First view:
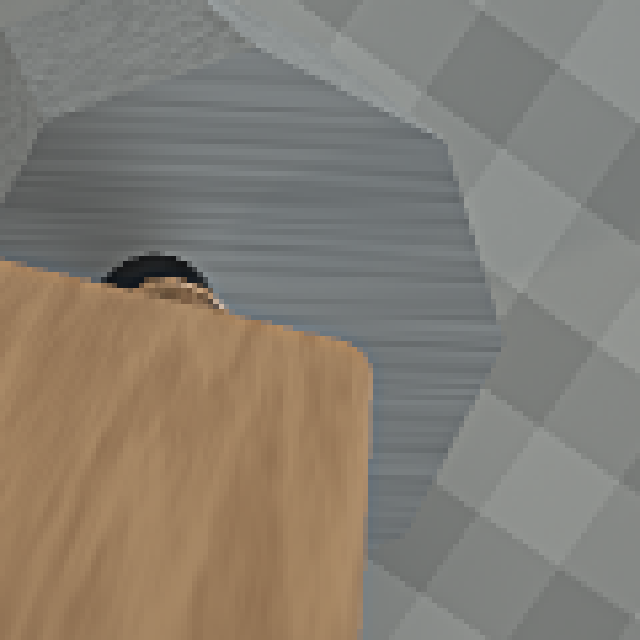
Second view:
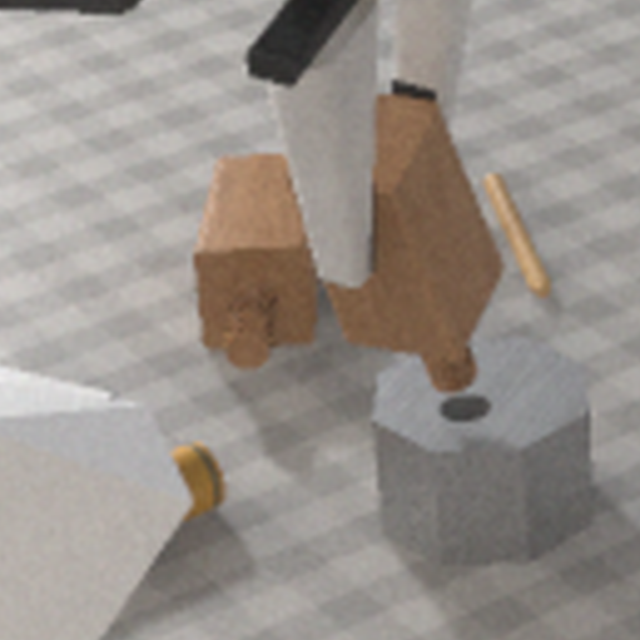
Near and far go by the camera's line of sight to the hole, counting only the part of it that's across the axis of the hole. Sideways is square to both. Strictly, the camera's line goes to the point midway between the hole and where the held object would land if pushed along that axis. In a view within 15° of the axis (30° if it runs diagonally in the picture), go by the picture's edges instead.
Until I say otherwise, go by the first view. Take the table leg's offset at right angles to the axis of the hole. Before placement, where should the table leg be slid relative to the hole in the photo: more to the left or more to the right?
It should be slid more to the left.
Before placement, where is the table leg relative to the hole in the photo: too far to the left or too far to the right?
It's too far to the right.
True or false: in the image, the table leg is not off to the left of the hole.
True
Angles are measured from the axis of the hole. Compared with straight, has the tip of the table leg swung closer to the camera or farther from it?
farther
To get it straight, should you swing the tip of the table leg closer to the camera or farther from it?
closer
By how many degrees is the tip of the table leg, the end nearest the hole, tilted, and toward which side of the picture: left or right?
18° to the right
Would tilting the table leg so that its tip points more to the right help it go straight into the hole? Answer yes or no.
no
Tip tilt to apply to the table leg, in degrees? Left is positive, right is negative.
+18°
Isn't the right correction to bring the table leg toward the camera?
No
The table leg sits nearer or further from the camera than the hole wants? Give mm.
Nearer, 1.5 mm.
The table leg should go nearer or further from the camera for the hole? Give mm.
Further, 1.5 mm.
